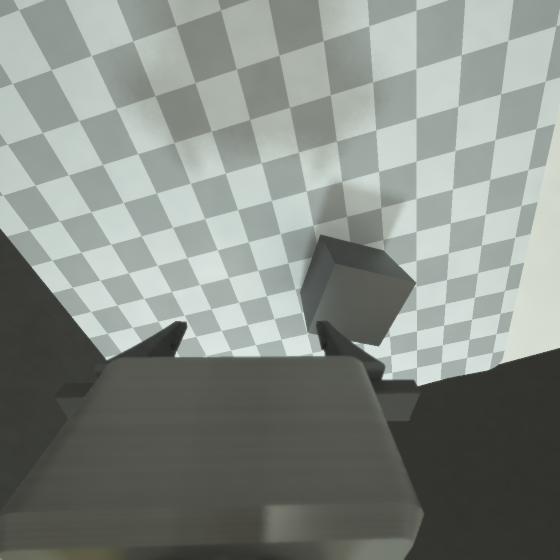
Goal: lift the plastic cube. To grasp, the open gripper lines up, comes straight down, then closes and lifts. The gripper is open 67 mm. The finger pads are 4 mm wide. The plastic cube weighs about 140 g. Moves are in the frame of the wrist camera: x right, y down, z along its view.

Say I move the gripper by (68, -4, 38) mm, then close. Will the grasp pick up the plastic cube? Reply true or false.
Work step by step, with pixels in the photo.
Open fingertips: (309, 307) and (408, 307)
Their height above the table: 50 mm
Way in: clear.
The fingers overlap it by 4 mm from their tips.
Width at the pads: 55 mm
Once gripped, the pads press on it about 15° from head-on.
Weight: about 140 g
Center of mass: (348, 288), 3 mm horizontally from the middle of where it's gripped
The pads can hold that.
Answer: true
